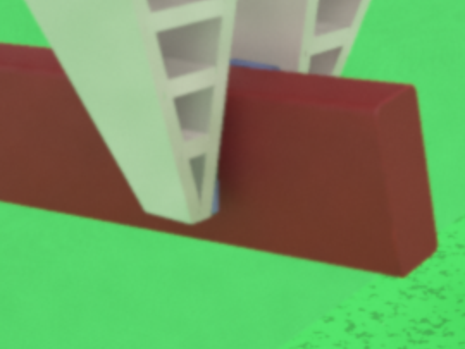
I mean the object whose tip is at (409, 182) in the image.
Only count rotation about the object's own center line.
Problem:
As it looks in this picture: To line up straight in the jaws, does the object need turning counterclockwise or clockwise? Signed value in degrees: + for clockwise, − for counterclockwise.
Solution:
9

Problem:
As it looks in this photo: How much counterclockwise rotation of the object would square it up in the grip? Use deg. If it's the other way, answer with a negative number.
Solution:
-9
